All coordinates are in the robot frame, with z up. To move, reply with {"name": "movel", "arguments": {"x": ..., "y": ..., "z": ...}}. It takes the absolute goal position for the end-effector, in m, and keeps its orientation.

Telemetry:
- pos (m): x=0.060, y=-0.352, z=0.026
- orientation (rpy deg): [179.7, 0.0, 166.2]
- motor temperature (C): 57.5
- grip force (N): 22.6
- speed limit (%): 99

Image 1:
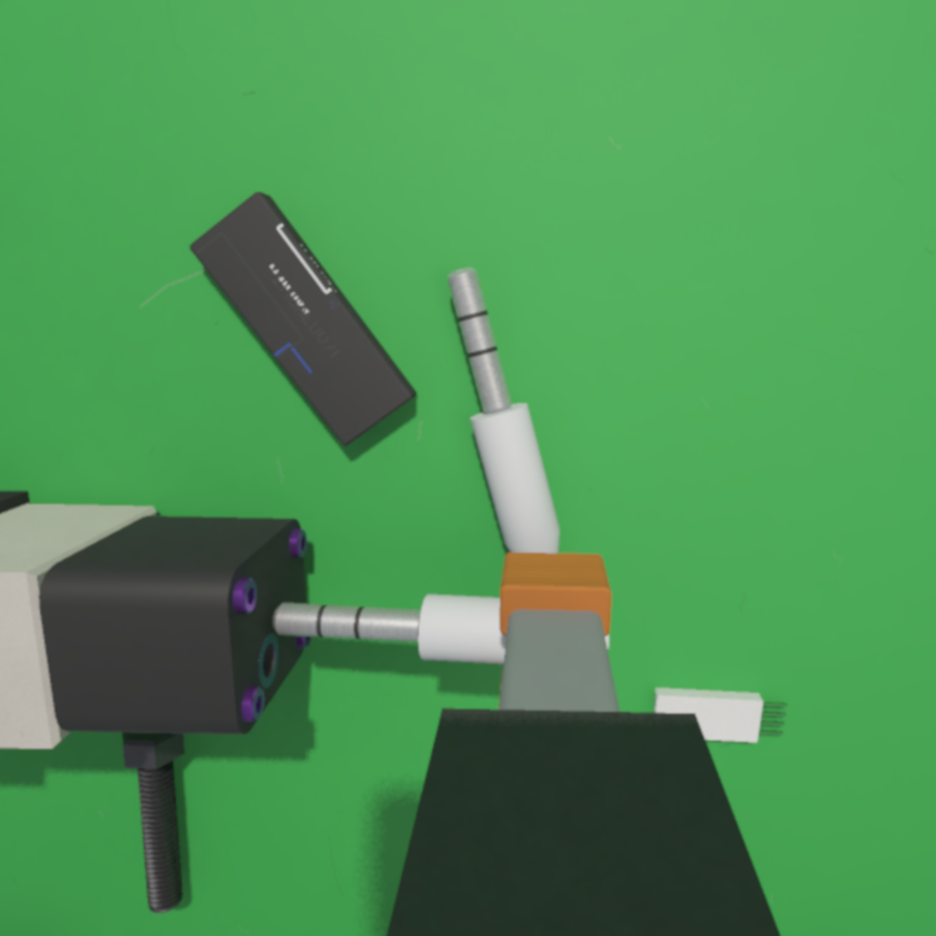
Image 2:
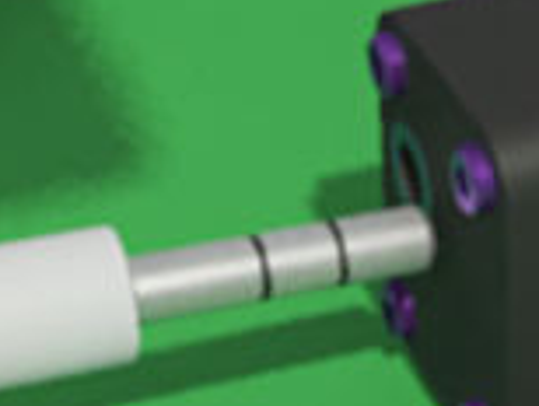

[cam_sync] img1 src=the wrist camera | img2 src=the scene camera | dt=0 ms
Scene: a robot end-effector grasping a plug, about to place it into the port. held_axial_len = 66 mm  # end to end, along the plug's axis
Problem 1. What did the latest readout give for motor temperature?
57.5 C

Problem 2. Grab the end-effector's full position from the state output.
x=0.060, y=-0.352, z=0.026
